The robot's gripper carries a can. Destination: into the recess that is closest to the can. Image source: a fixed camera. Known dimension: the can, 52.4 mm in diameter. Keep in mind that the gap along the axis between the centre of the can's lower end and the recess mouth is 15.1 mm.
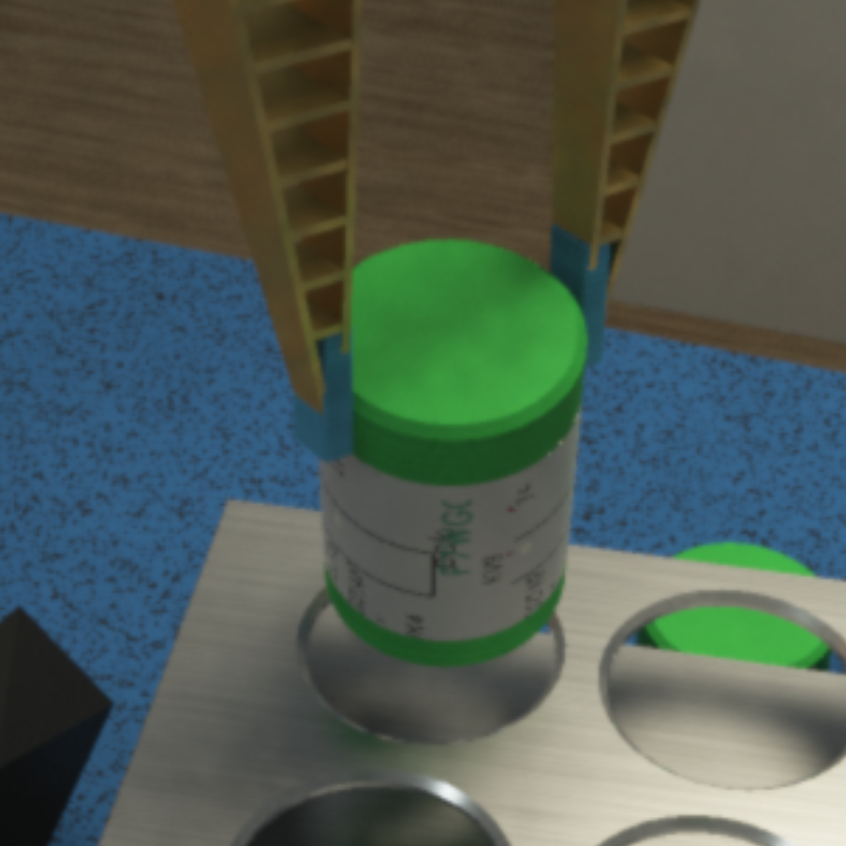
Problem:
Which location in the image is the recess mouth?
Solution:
(431, 643)

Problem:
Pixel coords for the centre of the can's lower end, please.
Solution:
(444, 573)

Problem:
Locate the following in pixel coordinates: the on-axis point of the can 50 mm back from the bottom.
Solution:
(448, 422)

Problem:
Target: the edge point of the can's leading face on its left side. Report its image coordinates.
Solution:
(334, 571)

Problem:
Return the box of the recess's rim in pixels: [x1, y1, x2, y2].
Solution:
[305, 556, 556, 737]

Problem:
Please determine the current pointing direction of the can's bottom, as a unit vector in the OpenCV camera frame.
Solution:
[-0.03, 0.61, 0.79]

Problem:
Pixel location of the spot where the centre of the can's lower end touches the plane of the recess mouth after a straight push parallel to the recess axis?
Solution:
(443, 622)

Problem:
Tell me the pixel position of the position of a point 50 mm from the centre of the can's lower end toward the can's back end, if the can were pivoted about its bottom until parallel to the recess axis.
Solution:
(448, 396)

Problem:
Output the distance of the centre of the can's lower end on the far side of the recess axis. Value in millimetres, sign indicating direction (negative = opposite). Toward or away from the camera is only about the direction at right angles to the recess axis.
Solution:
7

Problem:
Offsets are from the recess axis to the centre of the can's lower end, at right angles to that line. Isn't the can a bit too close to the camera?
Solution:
No

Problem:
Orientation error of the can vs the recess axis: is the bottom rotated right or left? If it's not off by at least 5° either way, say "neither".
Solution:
neither

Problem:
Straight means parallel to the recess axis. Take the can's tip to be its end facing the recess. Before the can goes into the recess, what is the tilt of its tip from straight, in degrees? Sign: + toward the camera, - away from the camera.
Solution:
-9°

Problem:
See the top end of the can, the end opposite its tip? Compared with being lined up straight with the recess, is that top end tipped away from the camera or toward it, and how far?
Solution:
Toward the camera, 9 degrees.

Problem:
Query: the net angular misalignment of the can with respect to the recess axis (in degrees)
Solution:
9°
